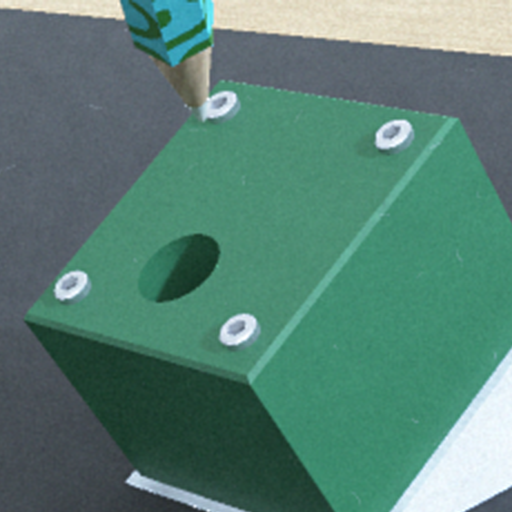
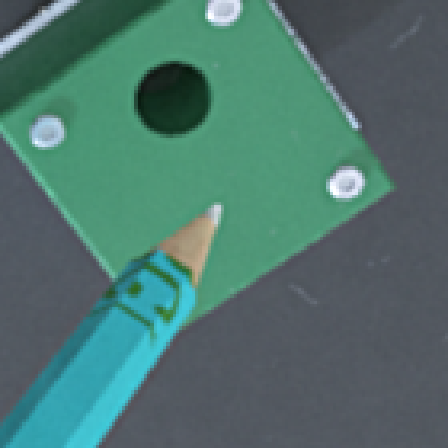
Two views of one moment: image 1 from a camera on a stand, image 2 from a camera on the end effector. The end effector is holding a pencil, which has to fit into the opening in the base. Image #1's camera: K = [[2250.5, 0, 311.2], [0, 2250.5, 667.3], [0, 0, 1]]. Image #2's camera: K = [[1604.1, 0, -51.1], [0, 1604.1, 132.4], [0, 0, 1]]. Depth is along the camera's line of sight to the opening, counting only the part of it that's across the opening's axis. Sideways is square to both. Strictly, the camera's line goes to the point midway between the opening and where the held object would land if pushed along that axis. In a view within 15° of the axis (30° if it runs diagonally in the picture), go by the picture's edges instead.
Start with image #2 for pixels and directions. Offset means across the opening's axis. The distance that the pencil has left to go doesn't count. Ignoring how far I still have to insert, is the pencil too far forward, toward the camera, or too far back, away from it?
It's too far back.

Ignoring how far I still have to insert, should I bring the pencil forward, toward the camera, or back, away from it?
I should bring it forward.

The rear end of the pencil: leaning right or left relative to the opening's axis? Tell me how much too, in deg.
Left, 30°
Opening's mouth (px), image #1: (178, 267)
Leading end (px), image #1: (201, 117)
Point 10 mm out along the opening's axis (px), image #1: (139, 208)
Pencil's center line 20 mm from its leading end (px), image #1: (175, 28)
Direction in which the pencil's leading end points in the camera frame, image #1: [0.10, 0.25, 0.96]
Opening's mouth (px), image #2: (173, 99)
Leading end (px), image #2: (218, 207)
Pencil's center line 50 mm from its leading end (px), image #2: (64, 414)
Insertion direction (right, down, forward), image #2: [-0.01, -0.29, 0.96]
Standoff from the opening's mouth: 13.5 mm
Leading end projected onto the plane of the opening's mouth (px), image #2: (202, 175)
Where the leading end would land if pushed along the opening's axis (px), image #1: (252, 201)

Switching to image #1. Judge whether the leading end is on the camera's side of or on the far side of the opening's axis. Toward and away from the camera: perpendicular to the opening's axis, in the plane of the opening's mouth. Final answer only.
Far side

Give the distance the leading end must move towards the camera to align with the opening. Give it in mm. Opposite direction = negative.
+3.1
